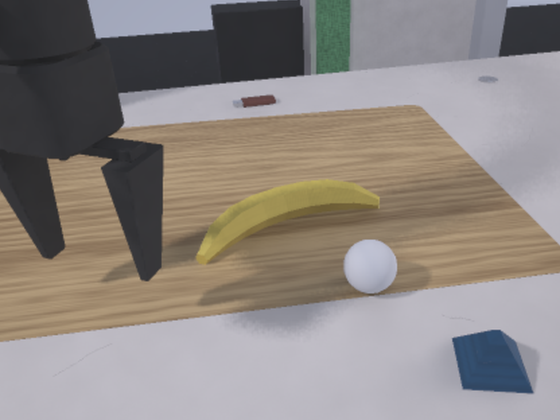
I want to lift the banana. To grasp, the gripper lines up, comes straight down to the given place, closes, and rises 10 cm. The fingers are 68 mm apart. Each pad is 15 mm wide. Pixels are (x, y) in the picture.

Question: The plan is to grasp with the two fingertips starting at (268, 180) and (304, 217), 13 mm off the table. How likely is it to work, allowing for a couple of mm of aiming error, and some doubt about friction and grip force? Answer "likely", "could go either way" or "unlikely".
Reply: could go either way
